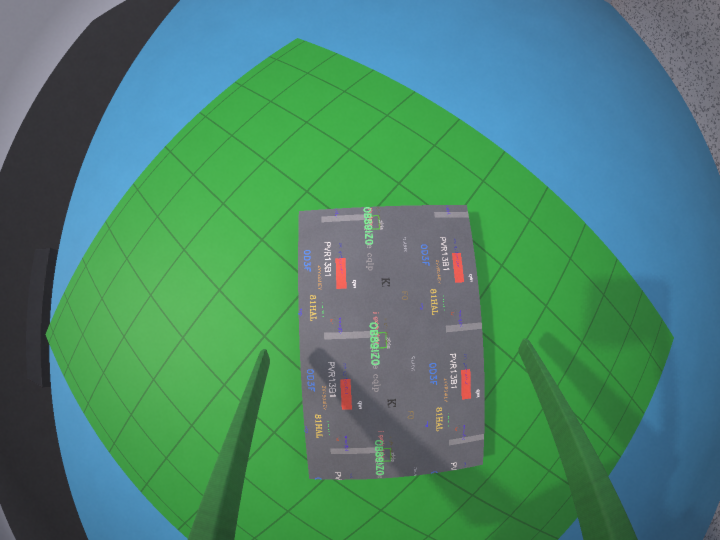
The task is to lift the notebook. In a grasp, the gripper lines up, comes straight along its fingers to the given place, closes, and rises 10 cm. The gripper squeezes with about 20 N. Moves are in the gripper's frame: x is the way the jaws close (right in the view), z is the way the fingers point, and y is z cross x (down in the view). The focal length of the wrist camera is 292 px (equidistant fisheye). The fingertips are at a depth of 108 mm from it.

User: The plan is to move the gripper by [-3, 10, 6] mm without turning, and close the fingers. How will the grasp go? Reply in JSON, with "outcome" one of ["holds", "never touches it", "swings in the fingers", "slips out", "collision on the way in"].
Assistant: {"outcome": "never touches it"}

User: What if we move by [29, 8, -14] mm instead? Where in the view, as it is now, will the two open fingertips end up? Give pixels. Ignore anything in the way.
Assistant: [340, 397] and [576, 370]

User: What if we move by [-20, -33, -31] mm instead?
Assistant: [154, 353] and [539, 350]

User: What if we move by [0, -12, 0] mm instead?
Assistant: [260, 333] and [529, 323]
